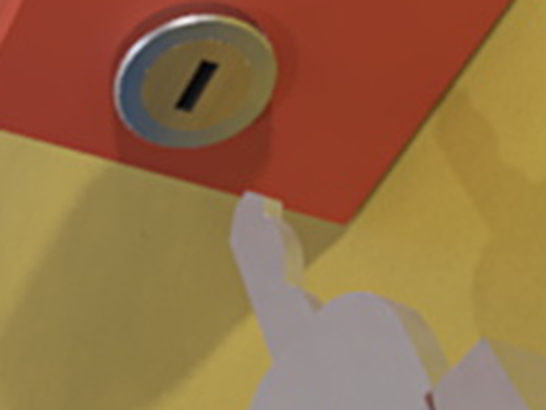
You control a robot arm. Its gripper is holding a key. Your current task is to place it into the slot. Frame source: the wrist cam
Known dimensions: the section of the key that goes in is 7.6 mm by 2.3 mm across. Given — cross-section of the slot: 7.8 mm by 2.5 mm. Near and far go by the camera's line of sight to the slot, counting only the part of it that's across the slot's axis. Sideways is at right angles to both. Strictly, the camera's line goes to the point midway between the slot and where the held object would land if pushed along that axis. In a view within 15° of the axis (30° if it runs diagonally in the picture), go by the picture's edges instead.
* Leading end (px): x=250, y=201
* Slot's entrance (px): x=196, y=86
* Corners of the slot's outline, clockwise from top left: x=202, y=58, x=220, y=63, x=190, y=113, x=172, y=108
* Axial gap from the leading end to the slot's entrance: 24.0 mm
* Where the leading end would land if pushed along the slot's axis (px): x=202, y=78
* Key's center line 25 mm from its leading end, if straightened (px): x=316, y=369
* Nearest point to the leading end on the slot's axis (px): x=243, y=209
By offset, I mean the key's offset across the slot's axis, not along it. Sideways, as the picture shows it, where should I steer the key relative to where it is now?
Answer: Further left
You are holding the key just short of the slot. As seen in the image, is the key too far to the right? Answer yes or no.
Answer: Yes
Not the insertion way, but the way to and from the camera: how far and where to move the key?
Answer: 0.8 mm farther from the camera
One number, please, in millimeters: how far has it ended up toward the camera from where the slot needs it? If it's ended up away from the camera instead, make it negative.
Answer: +0.8 mm
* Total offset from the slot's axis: 1.3 mm
